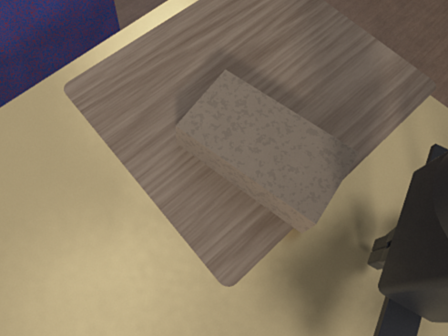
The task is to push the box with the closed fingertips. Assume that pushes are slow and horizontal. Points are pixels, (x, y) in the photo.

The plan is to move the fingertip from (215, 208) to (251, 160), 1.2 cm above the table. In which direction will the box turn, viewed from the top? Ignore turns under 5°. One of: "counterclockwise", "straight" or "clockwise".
straight
